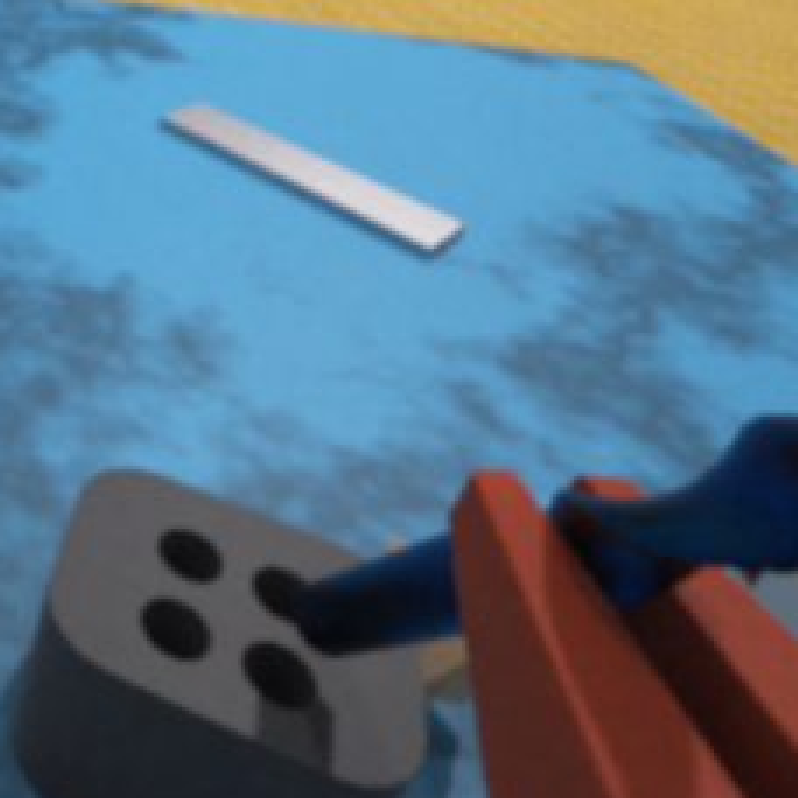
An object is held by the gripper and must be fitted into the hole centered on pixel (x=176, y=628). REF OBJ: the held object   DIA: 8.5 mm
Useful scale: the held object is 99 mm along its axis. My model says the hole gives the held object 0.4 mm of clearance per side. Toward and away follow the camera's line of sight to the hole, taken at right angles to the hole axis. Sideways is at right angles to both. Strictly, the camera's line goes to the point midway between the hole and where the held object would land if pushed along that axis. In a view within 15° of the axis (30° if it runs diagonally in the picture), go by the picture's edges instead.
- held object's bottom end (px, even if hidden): (324, 619)
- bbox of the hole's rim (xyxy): [139, 596, 212, 661]
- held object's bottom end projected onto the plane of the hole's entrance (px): (308, 655)

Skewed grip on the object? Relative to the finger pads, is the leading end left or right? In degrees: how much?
0°

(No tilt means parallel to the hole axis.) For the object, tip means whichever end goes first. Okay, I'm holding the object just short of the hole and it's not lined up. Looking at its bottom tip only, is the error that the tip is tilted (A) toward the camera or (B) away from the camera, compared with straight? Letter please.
B

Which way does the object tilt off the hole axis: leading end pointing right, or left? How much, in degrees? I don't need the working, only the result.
left, 12°
